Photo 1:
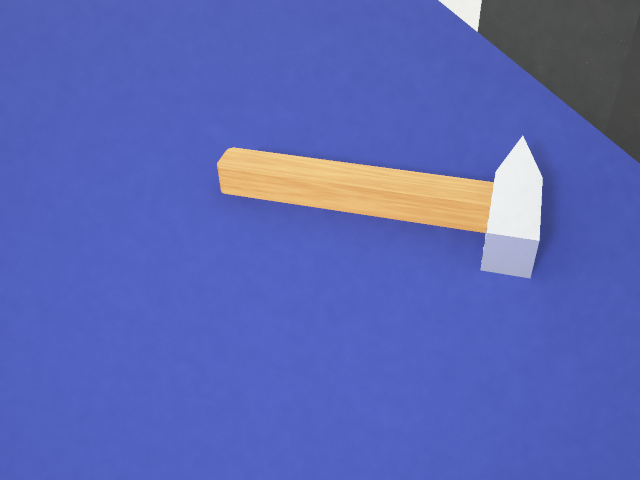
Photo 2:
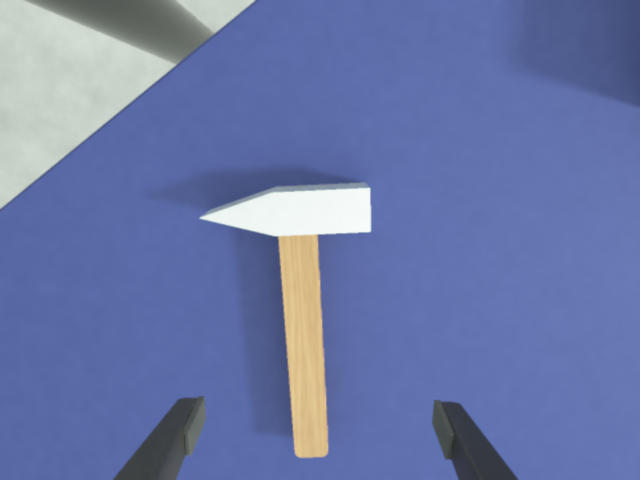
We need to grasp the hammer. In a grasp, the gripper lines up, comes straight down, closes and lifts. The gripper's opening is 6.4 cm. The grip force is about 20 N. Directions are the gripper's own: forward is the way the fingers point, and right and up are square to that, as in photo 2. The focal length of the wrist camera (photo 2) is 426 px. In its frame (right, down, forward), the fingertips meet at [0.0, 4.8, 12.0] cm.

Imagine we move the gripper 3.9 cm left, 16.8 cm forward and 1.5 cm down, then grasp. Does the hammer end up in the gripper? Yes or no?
No

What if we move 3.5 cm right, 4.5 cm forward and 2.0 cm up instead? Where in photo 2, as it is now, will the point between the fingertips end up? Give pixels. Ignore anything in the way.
[414, 287]

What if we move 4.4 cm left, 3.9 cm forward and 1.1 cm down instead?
[202, 367]

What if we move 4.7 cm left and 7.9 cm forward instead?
[218, 298]

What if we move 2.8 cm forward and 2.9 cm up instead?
[321, 277]
